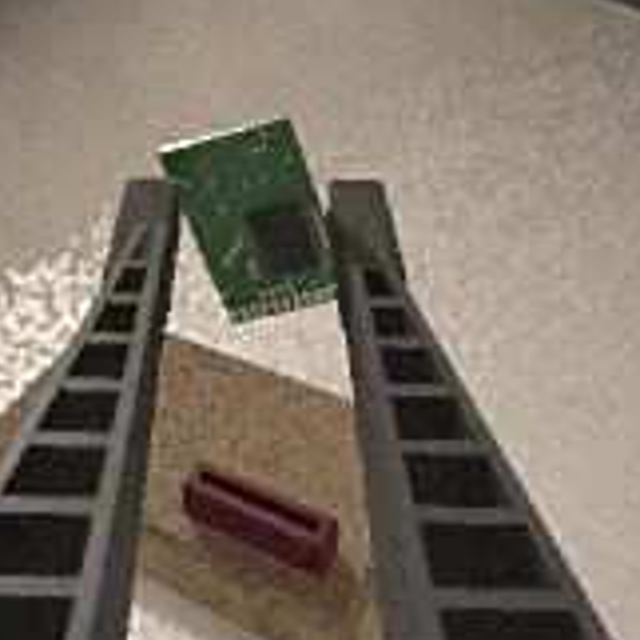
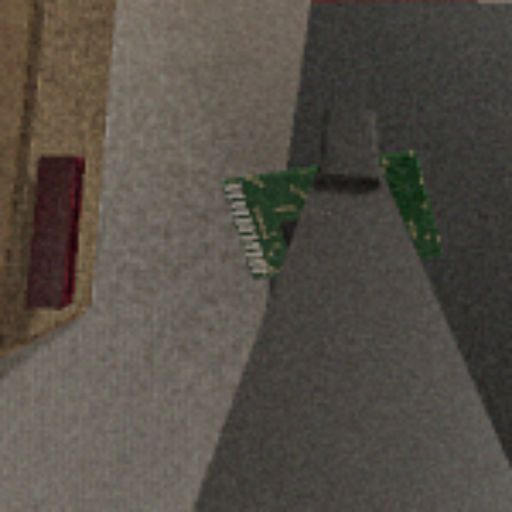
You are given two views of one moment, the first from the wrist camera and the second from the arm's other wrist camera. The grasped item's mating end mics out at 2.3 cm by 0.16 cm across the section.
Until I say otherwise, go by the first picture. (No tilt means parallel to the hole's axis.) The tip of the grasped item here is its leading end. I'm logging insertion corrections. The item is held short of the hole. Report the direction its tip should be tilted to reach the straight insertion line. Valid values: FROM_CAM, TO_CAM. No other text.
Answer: TO_CAM

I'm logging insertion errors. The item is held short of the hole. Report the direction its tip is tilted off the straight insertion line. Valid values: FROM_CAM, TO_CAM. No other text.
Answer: FROM_CAM

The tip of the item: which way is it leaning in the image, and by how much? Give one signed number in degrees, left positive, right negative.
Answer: -16°

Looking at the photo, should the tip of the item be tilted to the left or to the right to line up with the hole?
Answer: To the left.

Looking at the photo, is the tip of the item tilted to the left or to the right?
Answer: To the right.

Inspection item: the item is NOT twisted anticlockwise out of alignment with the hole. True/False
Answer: False

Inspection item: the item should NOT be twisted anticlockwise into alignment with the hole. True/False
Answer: True

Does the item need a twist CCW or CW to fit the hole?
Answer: It needs a 28° twist CW.

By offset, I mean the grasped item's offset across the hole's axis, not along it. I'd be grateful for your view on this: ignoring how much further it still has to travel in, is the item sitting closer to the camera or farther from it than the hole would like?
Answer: farther

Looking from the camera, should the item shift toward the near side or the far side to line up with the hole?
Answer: Near side

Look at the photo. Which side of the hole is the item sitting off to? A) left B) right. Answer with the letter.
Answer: B

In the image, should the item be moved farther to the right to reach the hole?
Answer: No
